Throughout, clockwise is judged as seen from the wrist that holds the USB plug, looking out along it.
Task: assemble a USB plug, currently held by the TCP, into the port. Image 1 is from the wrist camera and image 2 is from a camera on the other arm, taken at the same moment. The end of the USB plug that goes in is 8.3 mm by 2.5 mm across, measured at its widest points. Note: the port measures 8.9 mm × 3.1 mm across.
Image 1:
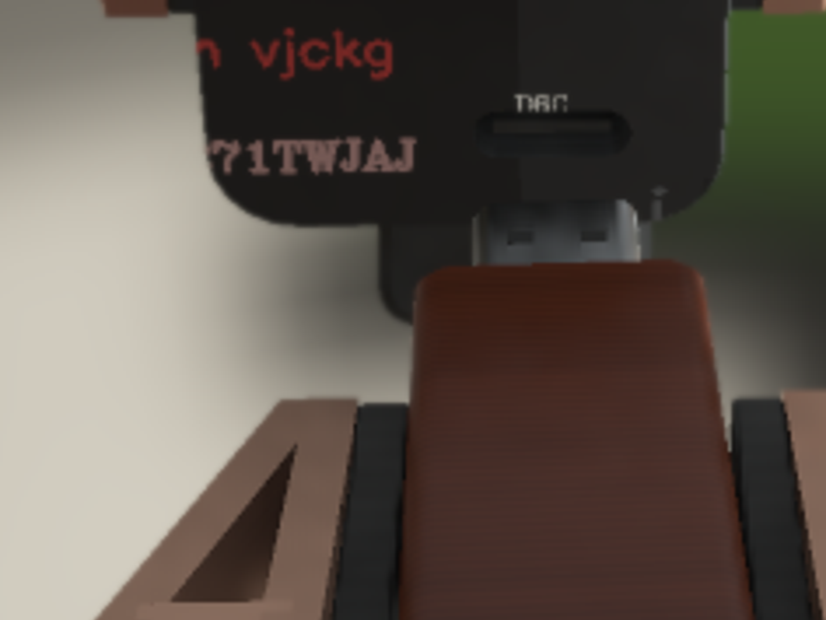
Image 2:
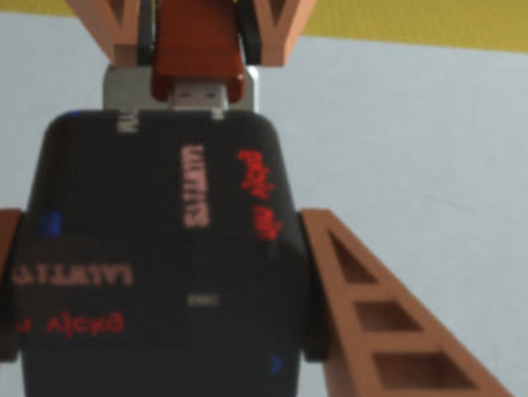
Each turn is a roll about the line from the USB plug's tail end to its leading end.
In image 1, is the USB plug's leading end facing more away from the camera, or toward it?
Away
